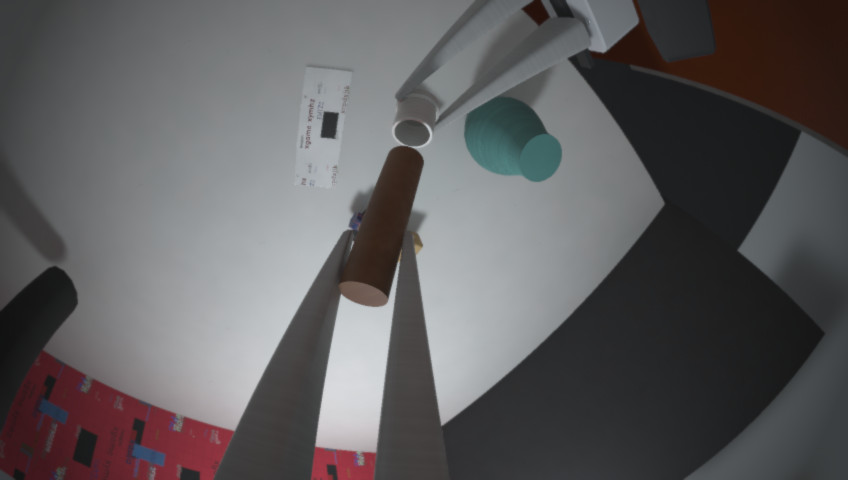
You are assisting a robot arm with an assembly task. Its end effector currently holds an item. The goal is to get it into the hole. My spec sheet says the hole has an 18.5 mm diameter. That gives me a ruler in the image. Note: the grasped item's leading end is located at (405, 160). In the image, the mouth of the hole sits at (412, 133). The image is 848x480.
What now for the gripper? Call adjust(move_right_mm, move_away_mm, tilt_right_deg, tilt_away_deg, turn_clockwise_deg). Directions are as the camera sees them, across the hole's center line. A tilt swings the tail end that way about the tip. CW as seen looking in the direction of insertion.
adjust(0.1, -0.1, 4, 6, 0)

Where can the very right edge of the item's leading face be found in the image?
(423, 165)

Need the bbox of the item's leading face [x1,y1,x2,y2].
[387, 145, 423, 174]

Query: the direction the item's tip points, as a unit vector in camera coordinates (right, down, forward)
[0.17, -0.78, 0.60]

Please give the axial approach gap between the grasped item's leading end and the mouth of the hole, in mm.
19 mm

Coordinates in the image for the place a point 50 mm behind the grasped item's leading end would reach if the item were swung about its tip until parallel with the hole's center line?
(385, 253)

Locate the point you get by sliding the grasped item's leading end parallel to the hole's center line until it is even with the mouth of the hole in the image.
(411, 133)
